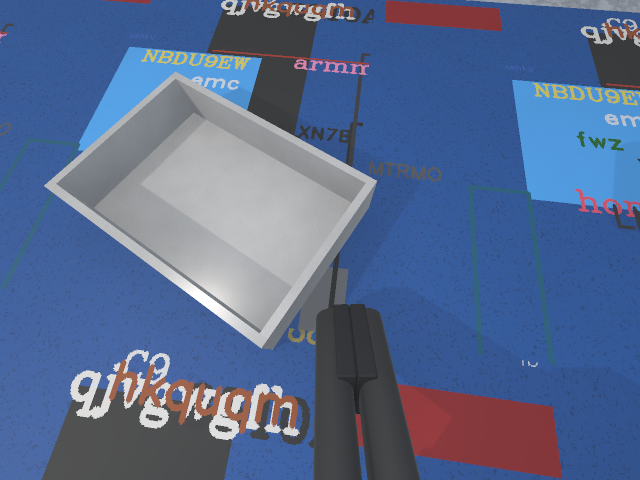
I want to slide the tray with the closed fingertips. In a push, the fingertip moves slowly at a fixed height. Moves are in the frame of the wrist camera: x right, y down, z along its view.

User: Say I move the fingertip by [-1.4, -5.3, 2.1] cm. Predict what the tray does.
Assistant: It slides, and turns counterclockwise by about 20° (seen from above).
